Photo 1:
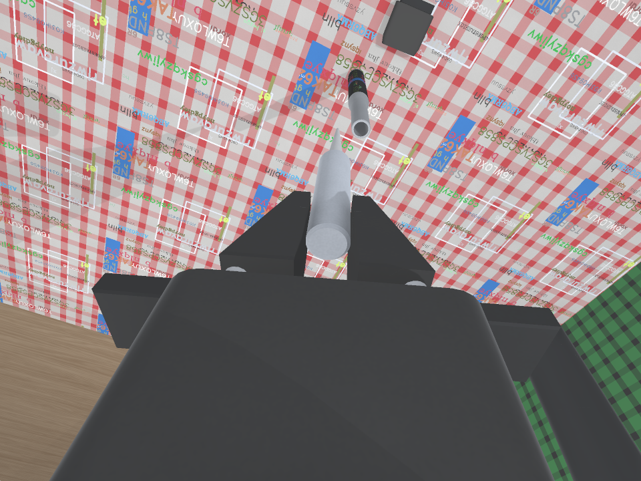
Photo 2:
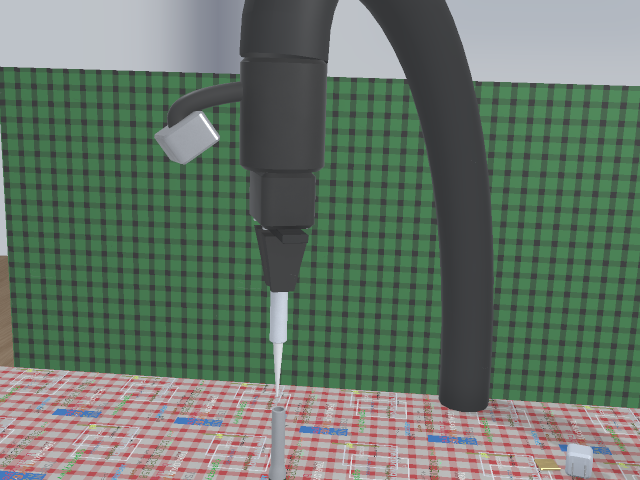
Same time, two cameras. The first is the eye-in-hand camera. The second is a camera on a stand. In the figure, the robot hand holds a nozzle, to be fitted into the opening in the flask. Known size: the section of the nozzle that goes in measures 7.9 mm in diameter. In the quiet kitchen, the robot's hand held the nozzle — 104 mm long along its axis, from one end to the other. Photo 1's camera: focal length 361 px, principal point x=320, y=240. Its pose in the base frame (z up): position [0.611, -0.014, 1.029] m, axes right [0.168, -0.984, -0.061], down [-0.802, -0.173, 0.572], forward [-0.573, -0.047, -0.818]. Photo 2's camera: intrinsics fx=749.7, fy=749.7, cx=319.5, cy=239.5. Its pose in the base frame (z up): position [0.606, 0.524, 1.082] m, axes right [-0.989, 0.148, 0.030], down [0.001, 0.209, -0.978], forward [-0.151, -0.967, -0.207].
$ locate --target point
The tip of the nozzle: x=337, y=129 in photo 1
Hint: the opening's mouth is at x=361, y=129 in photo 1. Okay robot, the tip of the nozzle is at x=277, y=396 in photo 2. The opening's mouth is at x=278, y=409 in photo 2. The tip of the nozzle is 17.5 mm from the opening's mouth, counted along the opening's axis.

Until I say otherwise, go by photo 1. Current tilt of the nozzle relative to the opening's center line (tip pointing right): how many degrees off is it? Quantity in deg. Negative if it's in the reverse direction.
0
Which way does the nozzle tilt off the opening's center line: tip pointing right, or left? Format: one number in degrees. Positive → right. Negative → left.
0
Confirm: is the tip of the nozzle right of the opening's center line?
no
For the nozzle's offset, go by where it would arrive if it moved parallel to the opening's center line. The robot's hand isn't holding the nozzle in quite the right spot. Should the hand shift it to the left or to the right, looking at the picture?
It should shift it to the right.
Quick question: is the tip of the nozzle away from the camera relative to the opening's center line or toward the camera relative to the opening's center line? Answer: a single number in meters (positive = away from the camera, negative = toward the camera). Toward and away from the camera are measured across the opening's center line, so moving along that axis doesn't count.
-0.0061
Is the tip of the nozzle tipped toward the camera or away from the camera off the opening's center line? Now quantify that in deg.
0 deg
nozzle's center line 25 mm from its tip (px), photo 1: x=336, y=146
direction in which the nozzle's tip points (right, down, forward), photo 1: [0.07, -0.57, 0.82]
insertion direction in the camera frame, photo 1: [0.06, -0.57, 0.82]
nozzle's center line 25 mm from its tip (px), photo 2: x=277, y=365
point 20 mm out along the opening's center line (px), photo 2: x=279, y=385
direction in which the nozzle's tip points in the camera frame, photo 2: [-0.03, 0.98, 0.21]
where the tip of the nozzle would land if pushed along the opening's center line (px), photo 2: x=276, y=416
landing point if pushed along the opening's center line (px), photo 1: x=338, y=119
